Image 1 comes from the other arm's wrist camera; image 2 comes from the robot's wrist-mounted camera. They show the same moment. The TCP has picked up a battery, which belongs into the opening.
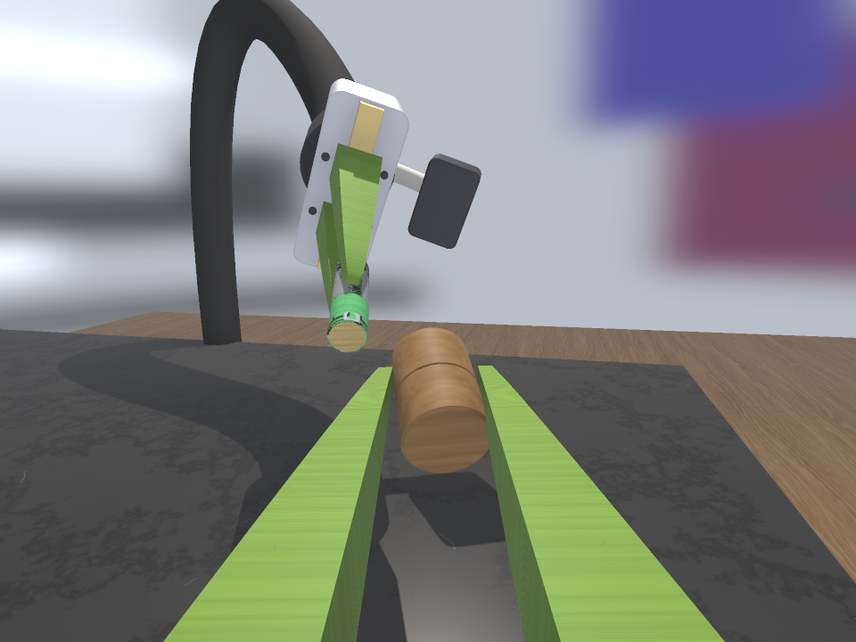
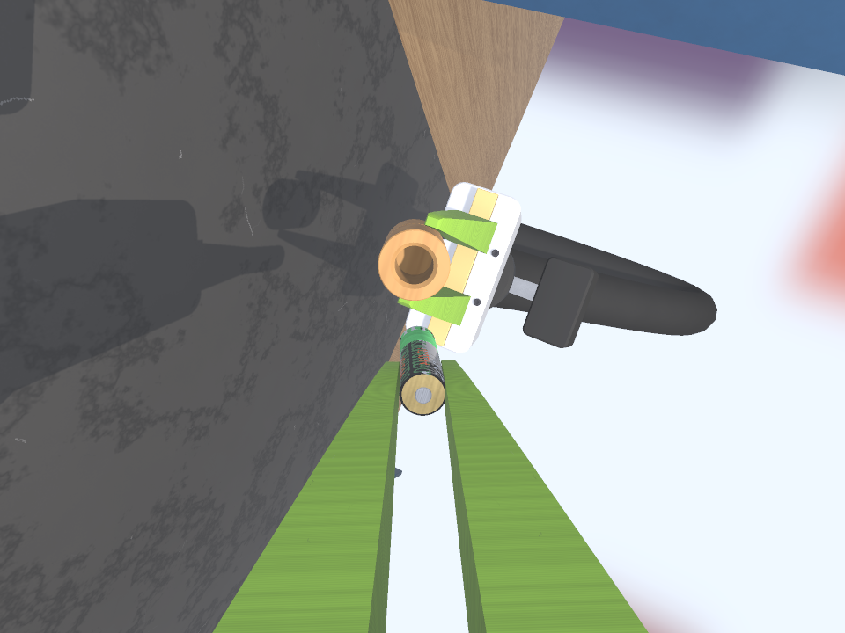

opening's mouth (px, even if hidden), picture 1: (429, 358)
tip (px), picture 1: (347, 337)
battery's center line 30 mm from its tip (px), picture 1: (350, 293)
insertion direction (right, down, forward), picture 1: [0.13, 0.54, -0.83]
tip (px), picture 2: (417, 342)
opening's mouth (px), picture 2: (414, 266)
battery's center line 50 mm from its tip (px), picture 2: (423, 394)
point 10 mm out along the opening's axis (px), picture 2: (414, 271)
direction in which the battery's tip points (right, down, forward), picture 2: [-0.04, -0.26, 0.97]
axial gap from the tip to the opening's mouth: 2.2 mm
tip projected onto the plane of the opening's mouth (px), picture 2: (417, 341)
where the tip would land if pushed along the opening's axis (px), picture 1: (347, 340)

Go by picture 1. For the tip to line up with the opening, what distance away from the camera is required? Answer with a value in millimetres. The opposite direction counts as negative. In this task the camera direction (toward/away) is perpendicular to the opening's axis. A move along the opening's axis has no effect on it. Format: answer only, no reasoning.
12.1

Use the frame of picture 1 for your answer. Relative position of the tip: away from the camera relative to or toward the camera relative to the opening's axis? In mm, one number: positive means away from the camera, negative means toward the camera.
-12.1

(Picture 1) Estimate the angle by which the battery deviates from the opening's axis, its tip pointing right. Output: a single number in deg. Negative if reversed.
-2.4

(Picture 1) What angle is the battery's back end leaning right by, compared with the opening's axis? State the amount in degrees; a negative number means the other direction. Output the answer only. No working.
2.4

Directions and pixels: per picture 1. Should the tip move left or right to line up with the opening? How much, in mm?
right, 28.0 mm
